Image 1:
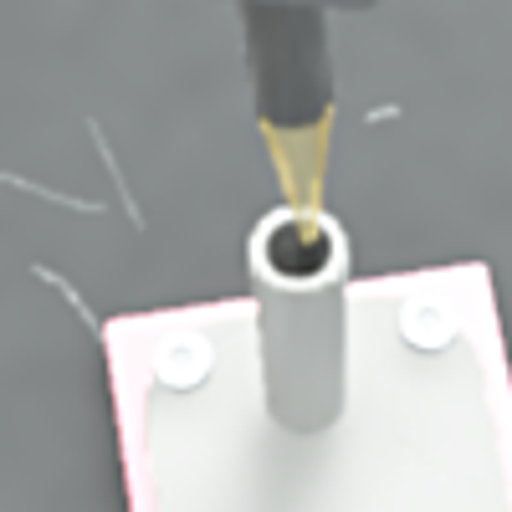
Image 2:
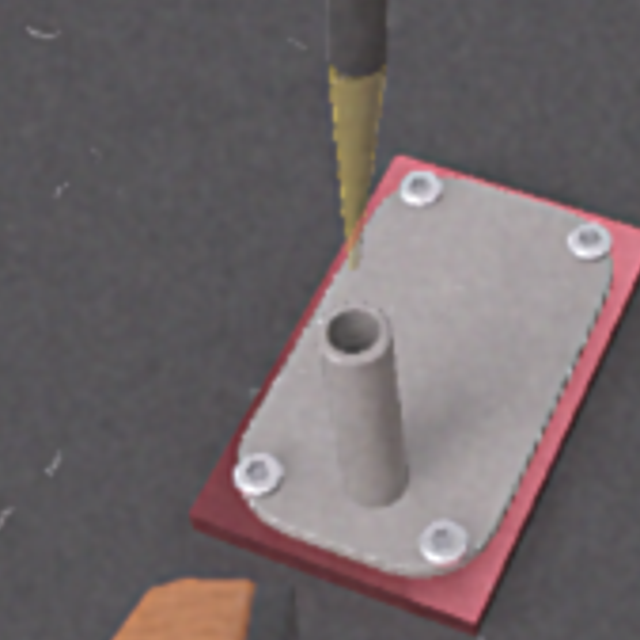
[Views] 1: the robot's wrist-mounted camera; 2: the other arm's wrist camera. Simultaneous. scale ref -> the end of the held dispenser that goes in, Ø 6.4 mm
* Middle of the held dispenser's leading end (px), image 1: (309, 236)
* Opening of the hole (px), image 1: (298, 248)
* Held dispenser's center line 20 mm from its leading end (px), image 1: (299, 154)
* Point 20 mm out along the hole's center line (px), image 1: (293, 144)
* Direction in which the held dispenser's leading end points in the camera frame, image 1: [0.02, 0.21, 0.98]
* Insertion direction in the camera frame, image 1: [0.00, 0.33, 0.94]
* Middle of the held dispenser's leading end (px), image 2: (354, 267)
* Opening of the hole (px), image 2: (353, 331)
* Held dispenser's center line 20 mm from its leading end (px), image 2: (356, 146)
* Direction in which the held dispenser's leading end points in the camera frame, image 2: [-0.08, 0.70, 0.71]
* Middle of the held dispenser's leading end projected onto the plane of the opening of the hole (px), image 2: (360, 309)
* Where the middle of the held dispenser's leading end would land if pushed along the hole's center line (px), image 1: (310, 278)
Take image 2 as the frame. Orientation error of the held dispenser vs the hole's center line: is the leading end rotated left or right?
Left
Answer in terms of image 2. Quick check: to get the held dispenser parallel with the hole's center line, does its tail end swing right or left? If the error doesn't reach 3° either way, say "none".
Left
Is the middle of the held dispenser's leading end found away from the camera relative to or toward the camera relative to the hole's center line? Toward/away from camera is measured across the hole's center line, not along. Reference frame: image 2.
Away
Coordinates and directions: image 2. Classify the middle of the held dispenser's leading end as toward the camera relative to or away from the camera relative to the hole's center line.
Away
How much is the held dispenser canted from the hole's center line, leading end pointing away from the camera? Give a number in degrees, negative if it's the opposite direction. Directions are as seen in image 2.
-5
